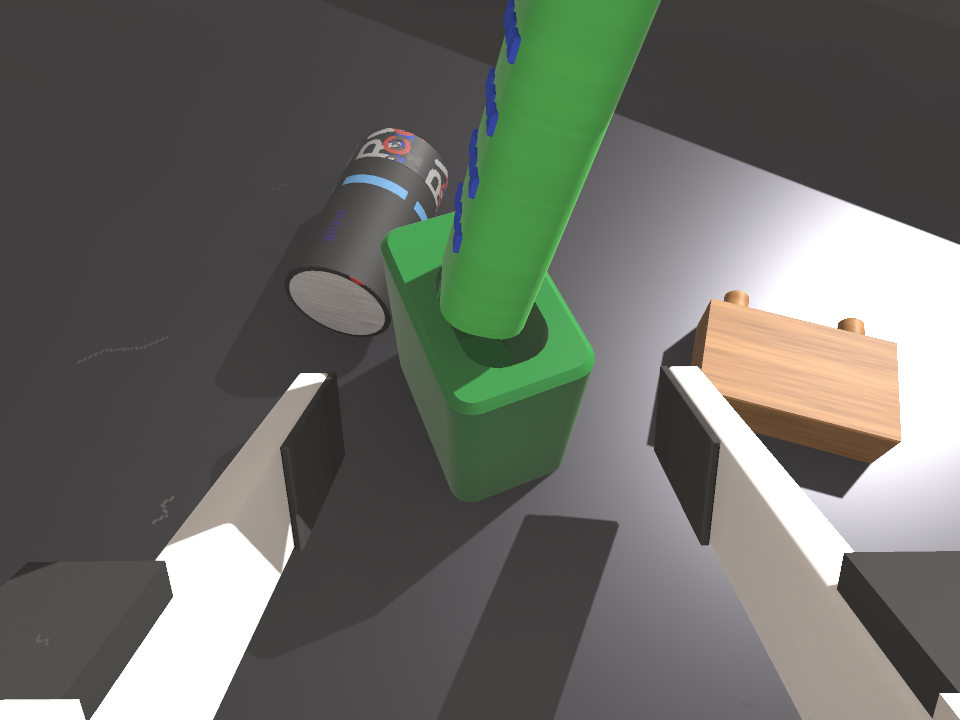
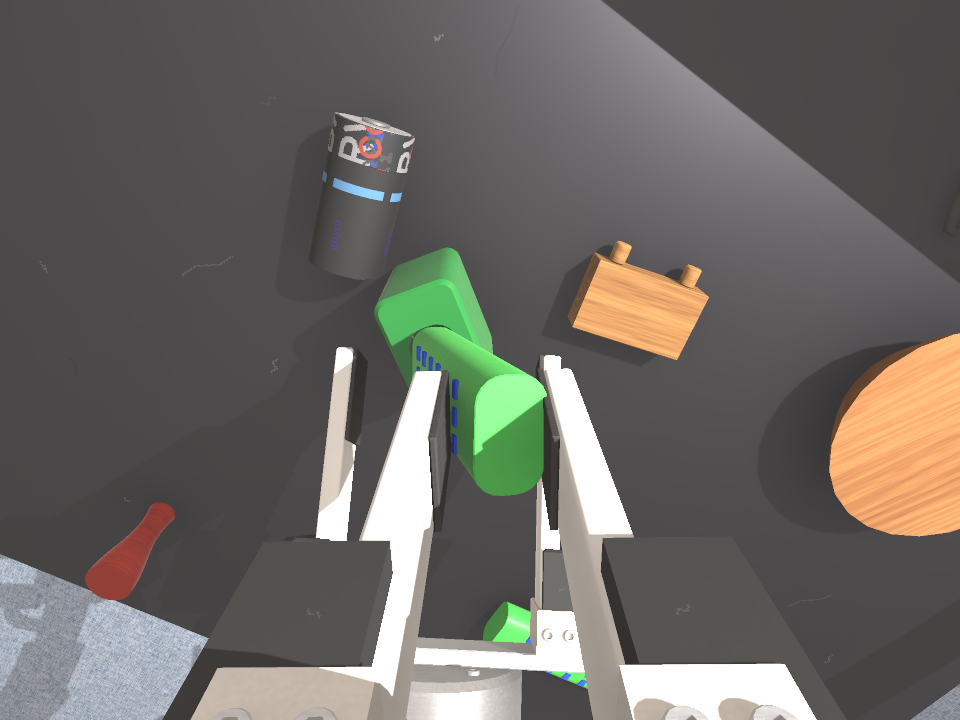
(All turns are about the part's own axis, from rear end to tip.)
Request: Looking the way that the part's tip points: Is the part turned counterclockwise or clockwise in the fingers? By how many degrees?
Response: 3° clockwise

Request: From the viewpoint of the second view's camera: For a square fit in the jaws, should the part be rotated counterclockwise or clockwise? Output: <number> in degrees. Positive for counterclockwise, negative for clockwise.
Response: 3

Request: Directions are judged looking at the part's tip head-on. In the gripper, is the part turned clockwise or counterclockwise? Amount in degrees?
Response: 3° counterclockwise

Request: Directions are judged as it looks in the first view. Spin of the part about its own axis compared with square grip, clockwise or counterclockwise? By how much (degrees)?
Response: 3° clockwise
